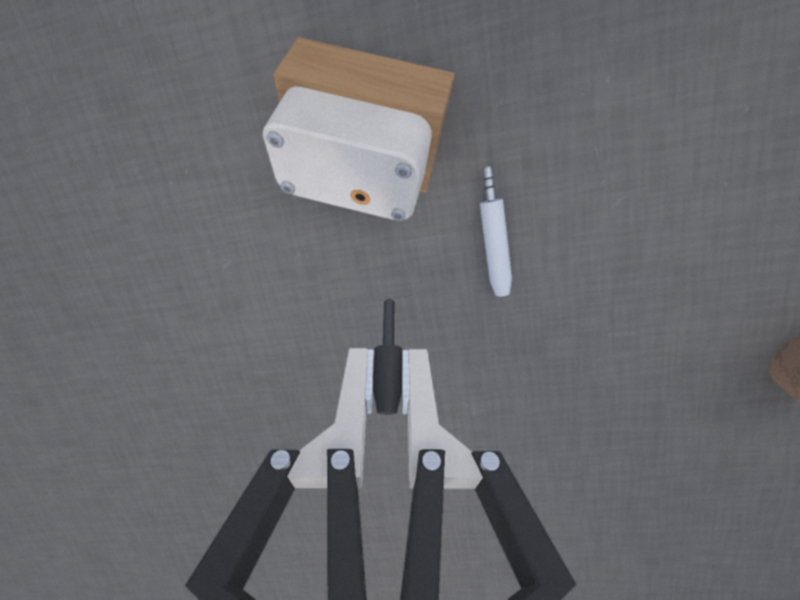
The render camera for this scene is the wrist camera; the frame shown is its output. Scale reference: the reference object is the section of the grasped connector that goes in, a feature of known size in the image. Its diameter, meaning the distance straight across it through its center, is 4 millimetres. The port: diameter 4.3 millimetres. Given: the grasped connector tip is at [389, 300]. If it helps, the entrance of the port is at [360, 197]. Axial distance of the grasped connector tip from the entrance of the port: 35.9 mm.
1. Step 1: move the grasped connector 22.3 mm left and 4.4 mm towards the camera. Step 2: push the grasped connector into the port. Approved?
No. Tilt the grasped connector's tail end 13° left, pivoting on its tip. Then make that move, and push it straight in.
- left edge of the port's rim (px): [355, 195]
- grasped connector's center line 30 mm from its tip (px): [387, 384]
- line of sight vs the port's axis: 50°
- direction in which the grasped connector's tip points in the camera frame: [0.01, -0.90, 0.43]
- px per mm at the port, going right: 2.6
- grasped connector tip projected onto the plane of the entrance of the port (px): [411, 223]
